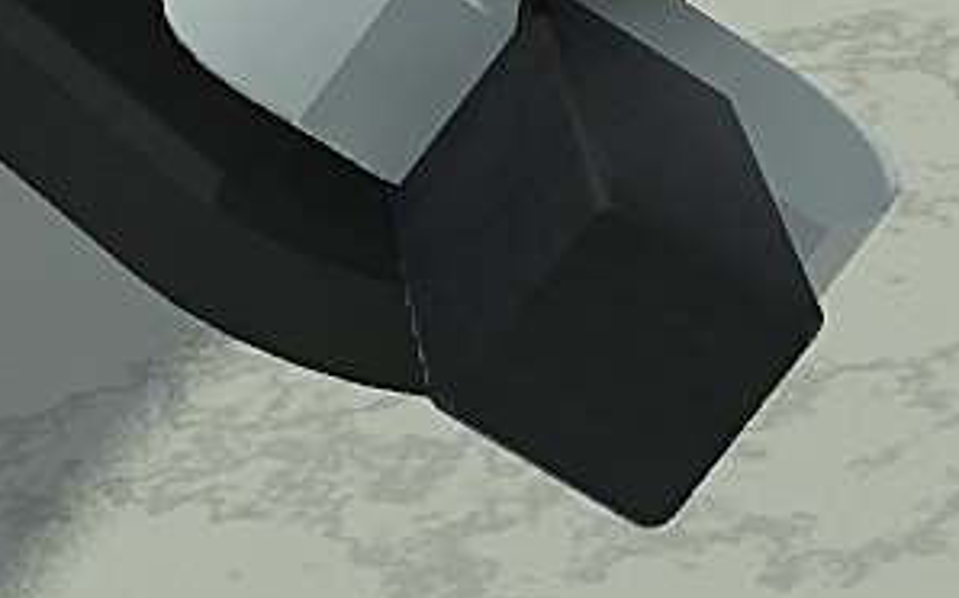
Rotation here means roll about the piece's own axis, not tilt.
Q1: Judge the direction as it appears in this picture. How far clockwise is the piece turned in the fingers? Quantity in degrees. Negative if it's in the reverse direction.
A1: +17

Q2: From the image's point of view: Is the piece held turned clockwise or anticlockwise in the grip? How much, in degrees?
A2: 17 degrees clockwise
